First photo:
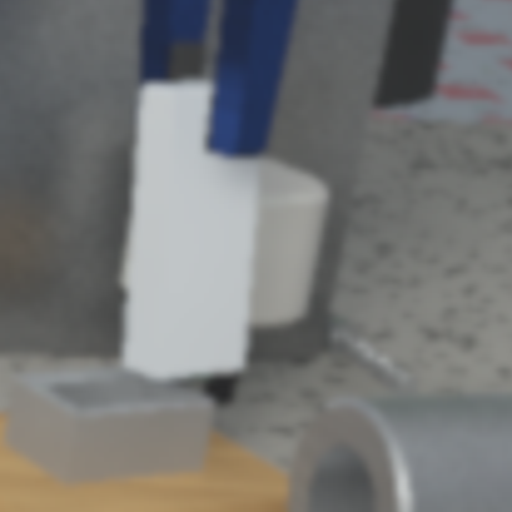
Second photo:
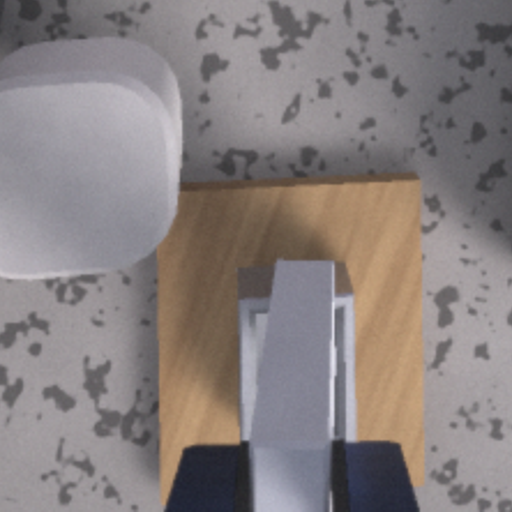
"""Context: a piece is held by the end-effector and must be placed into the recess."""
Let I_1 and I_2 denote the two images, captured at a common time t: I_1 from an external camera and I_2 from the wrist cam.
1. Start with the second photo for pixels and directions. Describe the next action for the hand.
Swing the piece's tail end 8° right, pivoting on its tip. Move the piece 0.0032 m left and 0.0121 m farther from the camera. Then push it straight in.
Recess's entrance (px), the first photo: (114, 387)
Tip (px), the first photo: (183, 370)
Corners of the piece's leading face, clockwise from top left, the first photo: (128, 370), (208, 361), (237, 371), (157, 380)
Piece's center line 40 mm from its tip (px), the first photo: (200, 128)
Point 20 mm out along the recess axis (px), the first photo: (133, 271)
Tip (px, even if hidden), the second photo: (306, 310)
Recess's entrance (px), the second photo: (298, 379)
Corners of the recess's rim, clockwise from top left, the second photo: (256, 317), (337, 312), (339, 441), (258, 447)
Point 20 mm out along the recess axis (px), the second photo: (309, 455)
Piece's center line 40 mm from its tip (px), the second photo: (292, 477)
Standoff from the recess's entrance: 0.0025 m
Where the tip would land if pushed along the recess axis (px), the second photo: (304, 303)
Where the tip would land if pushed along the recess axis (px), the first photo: (180, 384)
